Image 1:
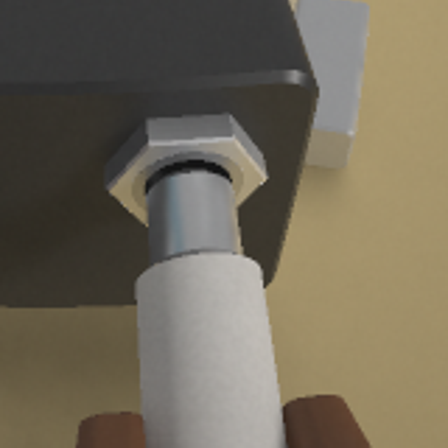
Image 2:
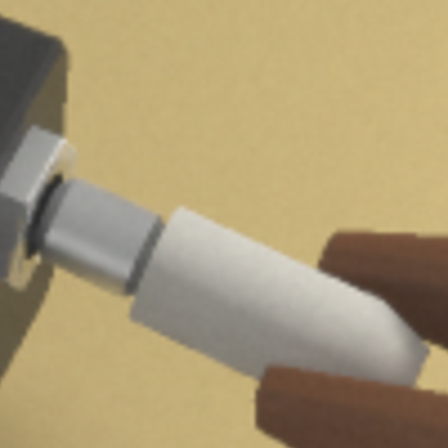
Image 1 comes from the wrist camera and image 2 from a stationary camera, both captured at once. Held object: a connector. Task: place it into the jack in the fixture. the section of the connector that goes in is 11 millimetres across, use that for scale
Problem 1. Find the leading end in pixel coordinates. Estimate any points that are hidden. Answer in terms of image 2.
(48, 212)
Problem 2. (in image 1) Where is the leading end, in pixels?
(188, 184)
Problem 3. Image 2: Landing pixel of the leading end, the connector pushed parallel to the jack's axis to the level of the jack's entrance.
(44, 210)
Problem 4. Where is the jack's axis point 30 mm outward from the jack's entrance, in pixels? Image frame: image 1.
(212, 395)
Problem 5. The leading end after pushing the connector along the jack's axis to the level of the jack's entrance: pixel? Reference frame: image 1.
(187, 181)
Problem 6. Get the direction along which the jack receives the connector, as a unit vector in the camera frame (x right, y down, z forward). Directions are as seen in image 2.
[-0.89, -0.32, 0.31]
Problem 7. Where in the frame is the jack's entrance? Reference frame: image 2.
(43, 215)
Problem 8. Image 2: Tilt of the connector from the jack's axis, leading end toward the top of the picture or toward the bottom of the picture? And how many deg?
3.1° up
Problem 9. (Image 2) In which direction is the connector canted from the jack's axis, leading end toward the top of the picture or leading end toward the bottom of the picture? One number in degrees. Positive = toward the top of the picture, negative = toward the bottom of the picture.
3.1
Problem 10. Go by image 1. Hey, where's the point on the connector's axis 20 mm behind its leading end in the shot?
(203, 325)
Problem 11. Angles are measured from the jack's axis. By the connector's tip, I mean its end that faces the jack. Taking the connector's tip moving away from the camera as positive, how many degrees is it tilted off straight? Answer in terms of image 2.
-4.8°
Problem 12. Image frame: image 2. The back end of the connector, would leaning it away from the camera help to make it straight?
No
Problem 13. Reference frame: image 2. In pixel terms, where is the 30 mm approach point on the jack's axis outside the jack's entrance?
(277, 310)
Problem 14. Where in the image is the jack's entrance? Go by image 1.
(187, 186)
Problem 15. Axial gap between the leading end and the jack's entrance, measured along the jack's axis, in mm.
1 mm
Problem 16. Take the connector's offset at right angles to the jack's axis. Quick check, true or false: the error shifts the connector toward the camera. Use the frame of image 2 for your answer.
True
